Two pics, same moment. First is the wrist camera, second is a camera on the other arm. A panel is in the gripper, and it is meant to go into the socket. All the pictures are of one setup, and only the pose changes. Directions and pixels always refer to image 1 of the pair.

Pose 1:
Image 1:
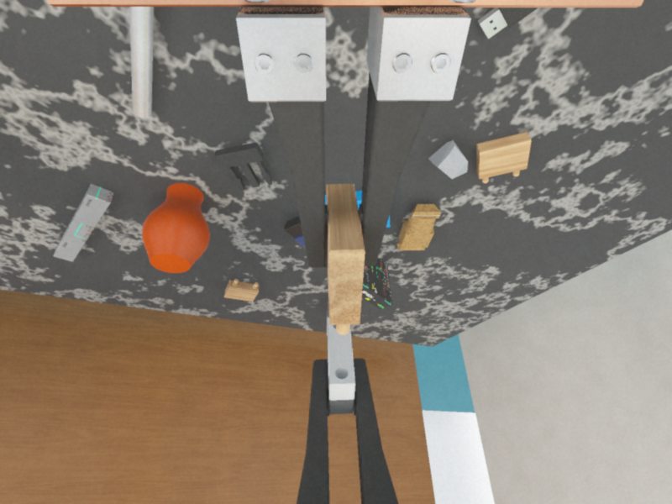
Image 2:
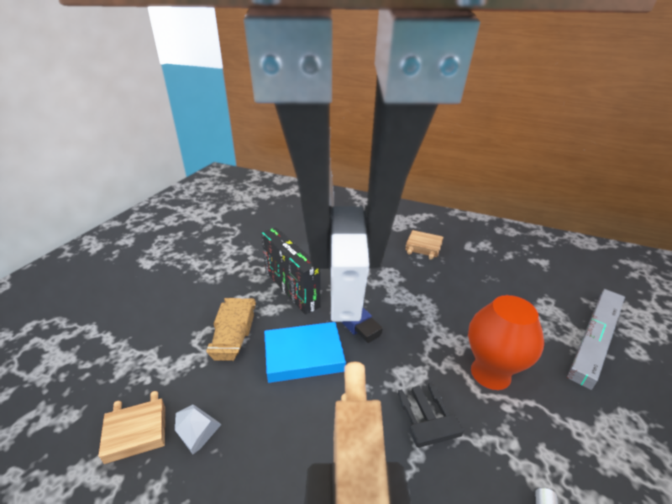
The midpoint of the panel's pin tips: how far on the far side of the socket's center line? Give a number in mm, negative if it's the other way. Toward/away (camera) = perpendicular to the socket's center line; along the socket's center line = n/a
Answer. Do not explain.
0.0
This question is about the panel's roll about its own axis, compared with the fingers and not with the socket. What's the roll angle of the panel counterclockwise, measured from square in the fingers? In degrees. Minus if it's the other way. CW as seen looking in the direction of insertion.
0
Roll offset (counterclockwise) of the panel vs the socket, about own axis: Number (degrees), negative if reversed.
0

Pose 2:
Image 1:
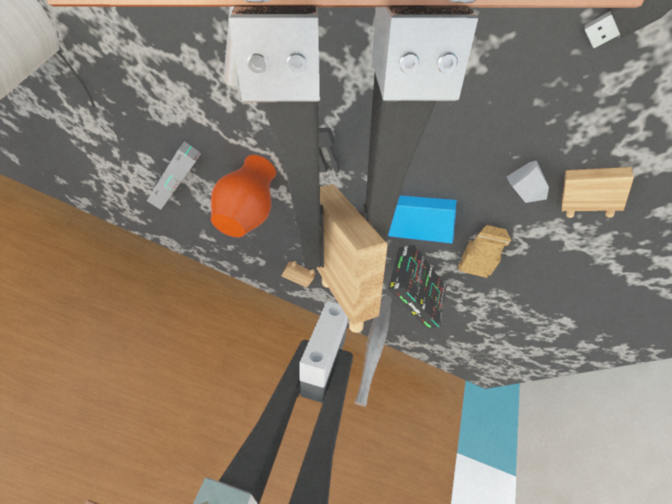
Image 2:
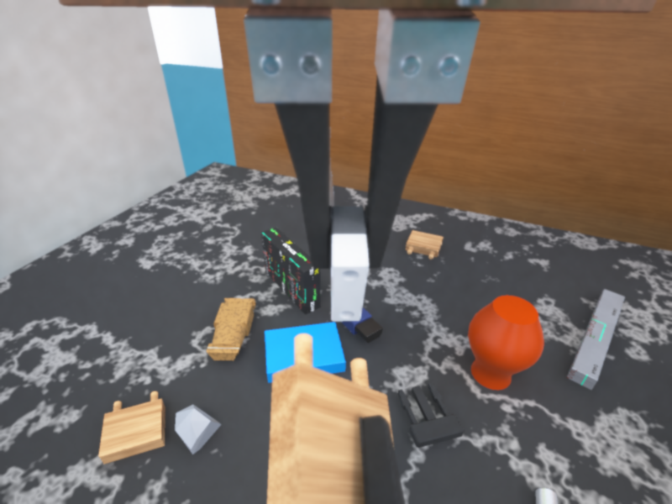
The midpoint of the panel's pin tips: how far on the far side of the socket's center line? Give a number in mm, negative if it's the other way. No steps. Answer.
-0.1
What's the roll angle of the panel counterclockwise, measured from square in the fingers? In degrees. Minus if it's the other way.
22
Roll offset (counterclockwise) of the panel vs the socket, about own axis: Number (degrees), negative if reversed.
41

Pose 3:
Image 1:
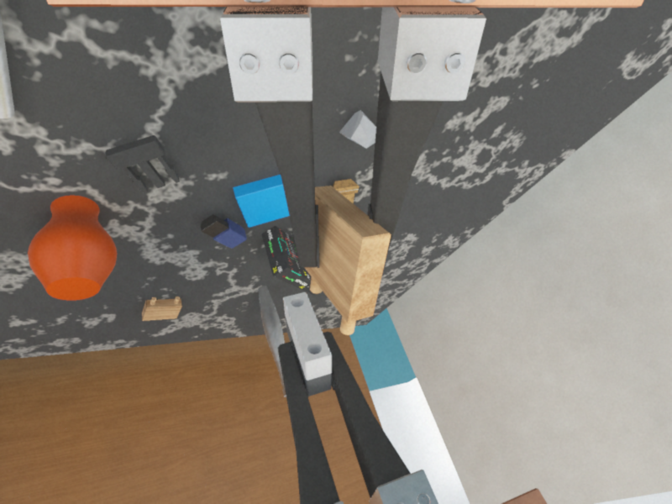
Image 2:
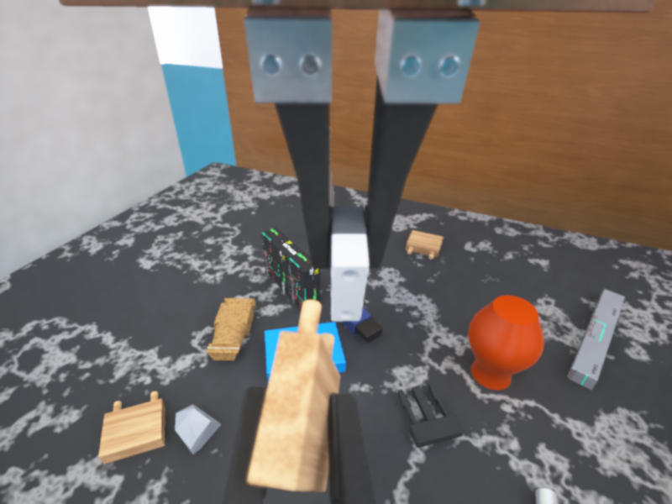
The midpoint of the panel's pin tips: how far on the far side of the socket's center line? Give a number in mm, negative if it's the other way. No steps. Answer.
-3.0
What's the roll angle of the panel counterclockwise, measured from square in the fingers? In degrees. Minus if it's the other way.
26
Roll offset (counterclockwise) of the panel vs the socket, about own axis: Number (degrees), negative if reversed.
9
